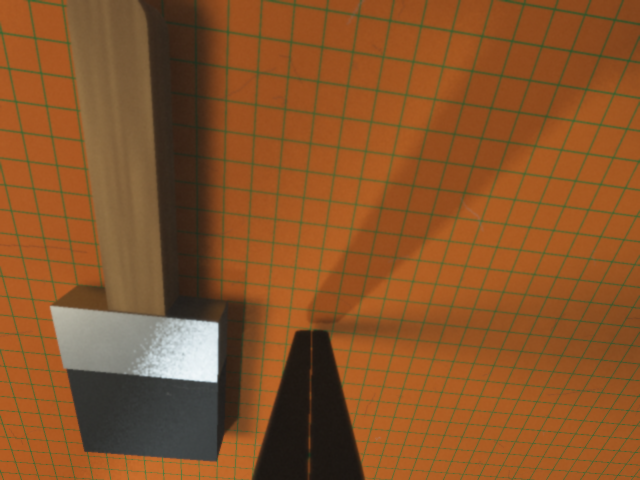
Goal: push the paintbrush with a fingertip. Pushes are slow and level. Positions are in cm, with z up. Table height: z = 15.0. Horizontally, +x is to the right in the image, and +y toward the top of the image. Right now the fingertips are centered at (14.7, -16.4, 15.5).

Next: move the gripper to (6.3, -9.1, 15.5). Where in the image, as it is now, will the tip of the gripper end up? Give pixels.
(4, 121)

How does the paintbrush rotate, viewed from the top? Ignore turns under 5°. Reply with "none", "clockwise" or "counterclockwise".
counterclockwise

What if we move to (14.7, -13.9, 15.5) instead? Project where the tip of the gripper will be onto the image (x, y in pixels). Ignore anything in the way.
(311, 274)
